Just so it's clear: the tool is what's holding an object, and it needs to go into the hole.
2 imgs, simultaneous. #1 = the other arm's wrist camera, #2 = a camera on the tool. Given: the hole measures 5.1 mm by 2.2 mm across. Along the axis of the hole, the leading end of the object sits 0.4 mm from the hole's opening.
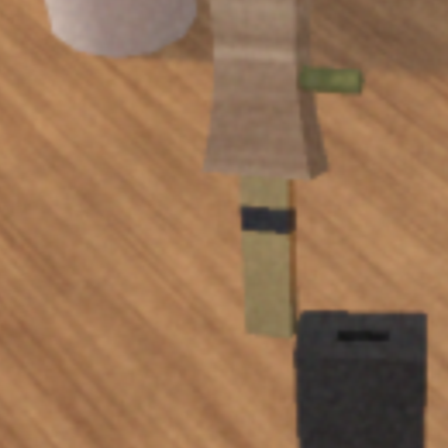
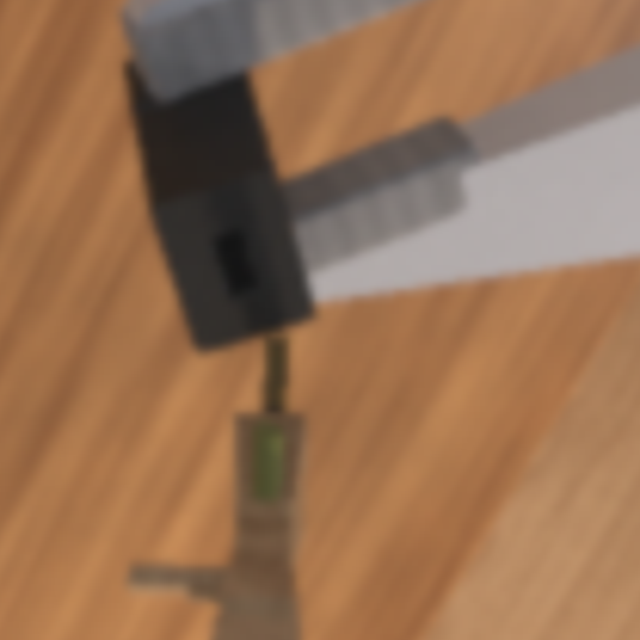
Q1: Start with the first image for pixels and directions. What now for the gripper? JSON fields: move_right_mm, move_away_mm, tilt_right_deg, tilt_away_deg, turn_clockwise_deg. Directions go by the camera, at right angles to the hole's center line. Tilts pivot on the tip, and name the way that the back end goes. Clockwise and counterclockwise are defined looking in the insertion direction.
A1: {"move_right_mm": 8.9, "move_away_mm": 0.3, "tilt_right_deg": -1, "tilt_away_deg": -9, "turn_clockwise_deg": -16}
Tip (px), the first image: [272, 333]
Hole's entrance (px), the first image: [361, 334]
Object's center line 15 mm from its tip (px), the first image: [266, 179]
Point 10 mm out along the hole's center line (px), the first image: [360, 239]
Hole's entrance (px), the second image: [235, 265]
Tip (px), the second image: [278, 361]
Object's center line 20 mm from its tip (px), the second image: [268, 506]
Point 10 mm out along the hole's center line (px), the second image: [249, 327]
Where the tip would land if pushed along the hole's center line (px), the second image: [277, 359]
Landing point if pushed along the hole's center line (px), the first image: [272, 337]
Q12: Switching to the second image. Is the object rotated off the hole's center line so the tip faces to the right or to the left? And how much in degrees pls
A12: 9° right
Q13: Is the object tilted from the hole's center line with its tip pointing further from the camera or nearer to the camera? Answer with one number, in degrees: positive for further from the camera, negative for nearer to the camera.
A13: 0
